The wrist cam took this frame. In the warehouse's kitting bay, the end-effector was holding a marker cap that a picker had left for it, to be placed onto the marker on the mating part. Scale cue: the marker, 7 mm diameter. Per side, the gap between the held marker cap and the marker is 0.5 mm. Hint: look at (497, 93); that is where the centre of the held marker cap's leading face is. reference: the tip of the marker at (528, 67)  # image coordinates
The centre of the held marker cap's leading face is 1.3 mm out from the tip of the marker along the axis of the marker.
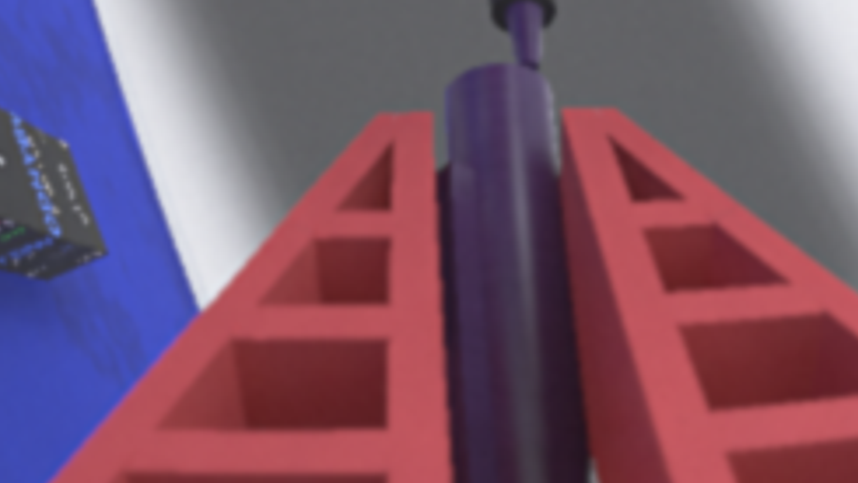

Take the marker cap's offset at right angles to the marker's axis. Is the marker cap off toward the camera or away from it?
away
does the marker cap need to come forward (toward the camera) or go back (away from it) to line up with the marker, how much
forward, 1.8 mm
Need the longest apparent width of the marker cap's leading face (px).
106
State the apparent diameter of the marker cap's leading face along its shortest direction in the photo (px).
62
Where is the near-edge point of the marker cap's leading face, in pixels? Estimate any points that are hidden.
(494, 61)
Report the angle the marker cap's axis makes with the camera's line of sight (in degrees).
54.0
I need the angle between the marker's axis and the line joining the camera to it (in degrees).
51.6
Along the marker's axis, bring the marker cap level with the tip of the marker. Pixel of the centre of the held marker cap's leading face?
(496, 82)
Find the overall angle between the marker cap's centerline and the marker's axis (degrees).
1.4
